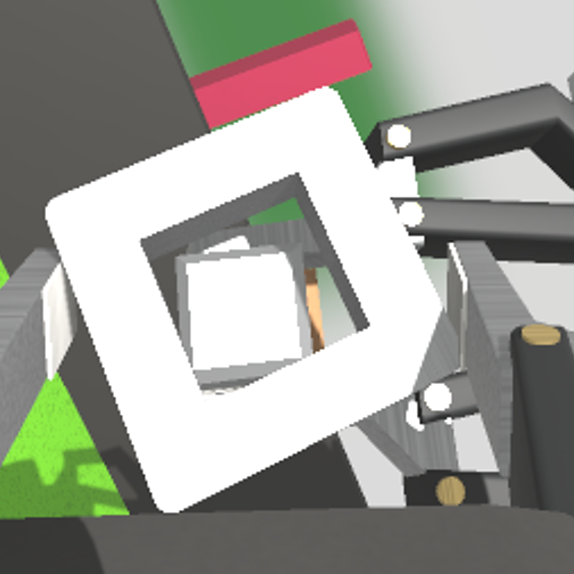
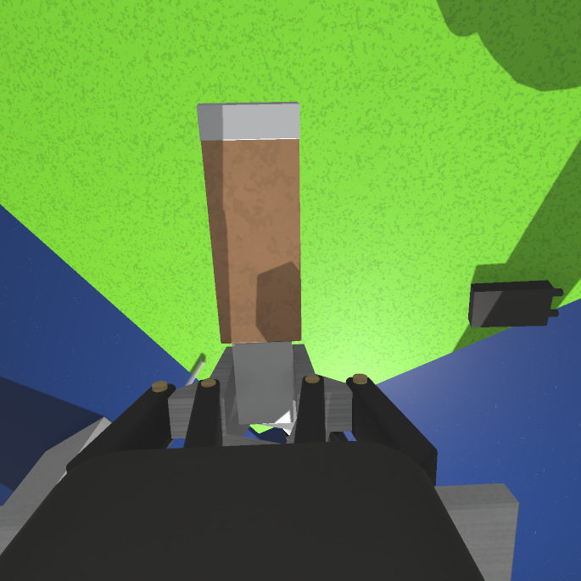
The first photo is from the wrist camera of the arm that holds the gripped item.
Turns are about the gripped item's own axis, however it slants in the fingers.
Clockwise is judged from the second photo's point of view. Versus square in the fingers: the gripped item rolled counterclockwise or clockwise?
clockwise
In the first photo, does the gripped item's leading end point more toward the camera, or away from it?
away
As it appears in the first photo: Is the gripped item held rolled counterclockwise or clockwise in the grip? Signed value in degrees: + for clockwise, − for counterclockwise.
-24
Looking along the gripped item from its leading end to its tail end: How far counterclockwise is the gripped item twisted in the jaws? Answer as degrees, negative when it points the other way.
-24
